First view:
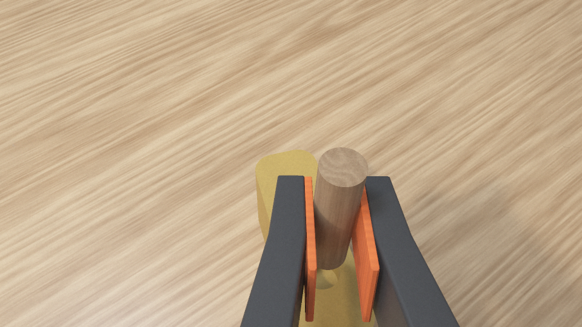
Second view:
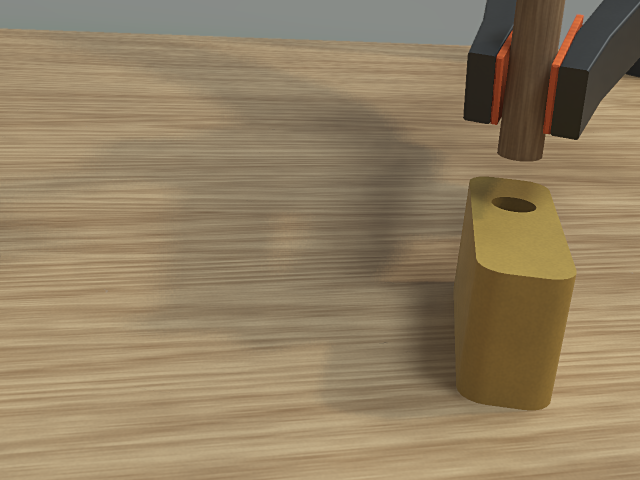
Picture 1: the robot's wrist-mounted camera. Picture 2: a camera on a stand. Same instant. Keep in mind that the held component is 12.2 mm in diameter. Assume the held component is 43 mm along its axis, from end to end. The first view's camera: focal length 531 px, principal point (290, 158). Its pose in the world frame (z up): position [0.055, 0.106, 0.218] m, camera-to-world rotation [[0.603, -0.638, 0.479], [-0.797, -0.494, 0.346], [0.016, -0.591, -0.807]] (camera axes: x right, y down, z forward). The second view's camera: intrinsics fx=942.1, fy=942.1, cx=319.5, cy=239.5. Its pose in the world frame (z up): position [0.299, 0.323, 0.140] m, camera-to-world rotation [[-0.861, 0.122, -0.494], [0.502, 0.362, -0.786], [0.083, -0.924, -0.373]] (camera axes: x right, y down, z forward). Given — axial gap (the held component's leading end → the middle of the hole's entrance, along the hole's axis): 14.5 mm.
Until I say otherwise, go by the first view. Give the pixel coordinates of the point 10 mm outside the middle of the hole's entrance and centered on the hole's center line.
(323, 258)

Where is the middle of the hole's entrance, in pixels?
(321, 271)

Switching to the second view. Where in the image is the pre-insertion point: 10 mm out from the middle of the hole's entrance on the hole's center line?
(519, 170)

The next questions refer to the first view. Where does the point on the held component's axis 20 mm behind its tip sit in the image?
(333, 217)

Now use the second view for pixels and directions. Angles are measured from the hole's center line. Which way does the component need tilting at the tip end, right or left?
Left

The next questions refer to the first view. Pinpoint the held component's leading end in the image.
(326, 251)

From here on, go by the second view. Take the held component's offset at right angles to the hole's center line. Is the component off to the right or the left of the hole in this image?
The left

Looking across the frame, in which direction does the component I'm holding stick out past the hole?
To the left.

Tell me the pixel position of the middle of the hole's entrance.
(513, 204)

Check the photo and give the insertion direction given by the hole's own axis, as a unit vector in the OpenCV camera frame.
[-0.08, 0.92, 0.37]

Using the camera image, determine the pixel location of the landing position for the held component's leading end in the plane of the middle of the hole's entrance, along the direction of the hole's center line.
(511, 204)

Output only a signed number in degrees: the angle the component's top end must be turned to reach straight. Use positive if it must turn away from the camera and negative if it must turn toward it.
1.8

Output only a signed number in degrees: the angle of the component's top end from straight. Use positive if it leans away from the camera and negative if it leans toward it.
-1.8

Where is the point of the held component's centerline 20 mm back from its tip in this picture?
(529, 82)

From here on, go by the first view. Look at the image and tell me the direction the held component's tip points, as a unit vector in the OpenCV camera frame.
[-0.04, 0.62, 0.78]

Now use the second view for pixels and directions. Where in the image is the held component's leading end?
(519, 154)

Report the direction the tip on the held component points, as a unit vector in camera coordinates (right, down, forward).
[-0.05, 0.92, 0.40]

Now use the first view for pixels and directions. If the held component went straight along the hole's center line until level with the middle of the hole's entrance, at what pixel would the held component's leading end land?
(323, 271)
